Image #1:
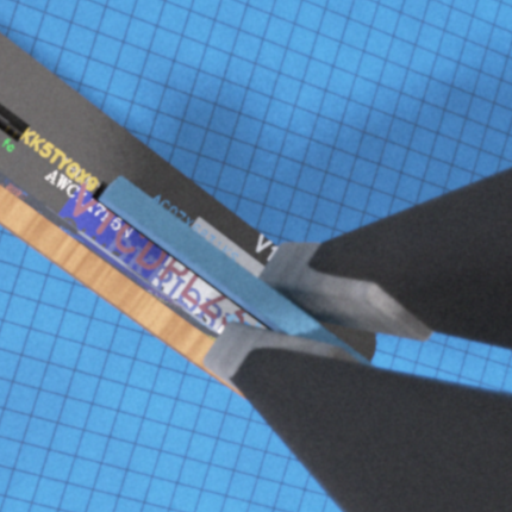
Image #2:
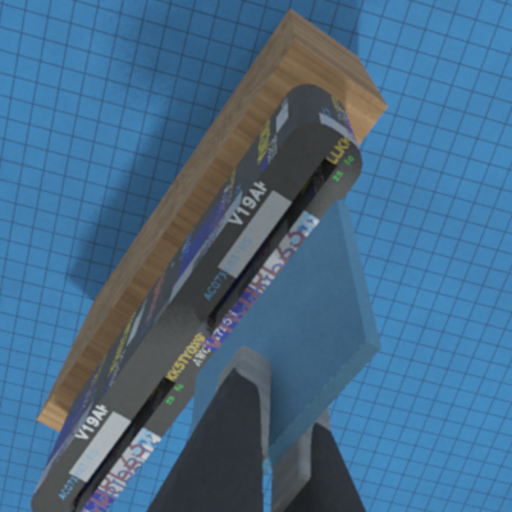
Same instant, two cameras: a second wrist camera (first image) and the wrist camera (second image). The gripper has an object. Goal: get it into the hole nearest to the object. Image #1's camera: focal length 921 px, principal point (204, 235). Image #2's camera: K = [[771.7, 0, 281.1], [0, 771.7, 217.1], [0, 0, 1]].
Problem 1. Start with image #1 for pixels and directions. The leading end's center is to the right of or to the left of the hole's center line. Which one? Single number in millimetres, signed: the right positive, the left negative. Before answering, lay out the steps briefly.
Leading end at (239, 293), hole at (217, 279)
Gap along the axis ≈ 23.1 mm
Pushed straight in, it lands at (209, 284)
Its miss has a component of 8.1 px to the left
Scale that way ≈ 4.59 px/mm
Offset = 8.1 / 4.59 = 1.8 mm
So: -1.8

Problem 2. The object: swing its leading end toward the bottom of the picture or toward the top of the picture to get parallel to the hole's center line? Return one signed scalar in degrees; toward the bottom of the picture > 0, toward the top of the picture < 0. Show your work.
Leading end at (239, 293)
50 mm back along its center line: (301, 328)
If it were straight, that would be at (340, 321)
The difference has a component of 6.3 px toward the bottom of the picture
At about 7.49 px/mm, that's 6.3 / 7.49 = 0.8 mm
Its back end leans asin(0.8 / 50) = 1° that way, so its leading end points toward the top of the picture
So: 1

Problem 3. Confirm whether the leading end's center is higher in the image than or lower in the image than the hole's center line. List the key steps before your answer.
Leading end at (239, 293), hole at (217, 279)
Gap along the axis ≈ 23.1 mm
Pushed straight in, it lands at (209, 284)
Its miss has a component of 5.5 px toward the bottom of the picture
Scale that way ≈ 4.73 px/mm
Offset = 5.5 / 4.73 = 1.2 mm
So: Lower

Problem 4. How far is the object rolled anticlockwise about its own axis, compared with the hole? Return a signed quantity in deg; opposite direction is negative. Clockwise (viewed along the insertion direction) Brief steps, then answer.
Across its leading end, its midline runs from (233, 300) to (244, 285)
Matched to the hole, that would run from (233, 300) to (244, 285)
So it's rolled about 0°
So: 0
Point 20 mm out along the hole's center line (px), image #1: (243, 285)
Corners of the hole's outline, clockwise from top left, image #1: (103, 180), (336, 356), (325, 372), (90, 197)
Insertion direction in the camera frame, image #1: [-0.24, -0.02, 0.97]
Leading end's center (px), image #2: (268, 294)
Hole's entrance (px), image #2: (264, 251)
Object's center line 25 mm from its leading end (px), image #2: (269, 356)
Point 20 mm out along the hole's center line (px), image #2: (263, 283)
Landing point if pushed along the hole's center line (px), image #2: (268, 257)

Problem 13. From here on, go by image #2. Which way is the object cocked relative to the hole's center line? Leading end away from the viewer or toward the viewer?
Toward
